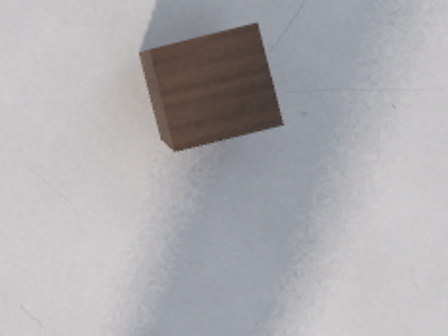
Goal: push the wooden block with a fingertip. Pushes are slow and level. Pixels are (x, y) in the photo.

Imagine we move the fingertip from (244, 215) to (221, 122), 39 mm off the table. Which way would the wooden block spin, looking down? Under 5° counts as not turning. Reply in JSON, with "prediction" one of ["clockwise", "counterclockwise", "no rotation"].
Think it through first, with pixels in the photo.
In the photo, it goes mostly up.
The center of mass is at (204, 85). Projected to the push's height, it's at (211, 86).
The push's line passes through the center of mass.
Pushing up, through the center of mass, slides it with almost no turn.
Answer: {"prediction": "no rotation"}
